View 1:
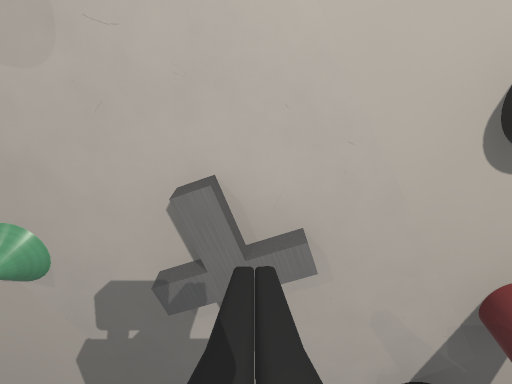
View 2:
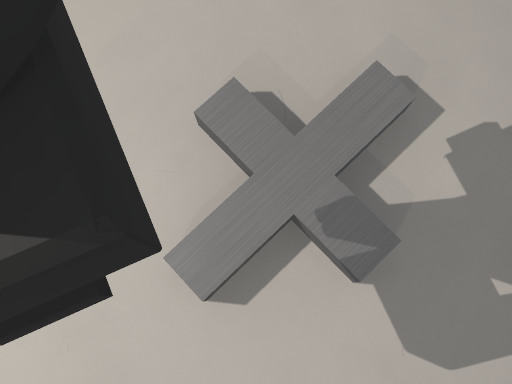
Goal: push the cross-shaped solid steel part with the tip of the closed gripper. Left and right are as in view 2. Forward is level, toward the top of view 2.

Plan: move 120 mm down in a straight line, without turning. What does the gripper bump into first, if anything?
The table
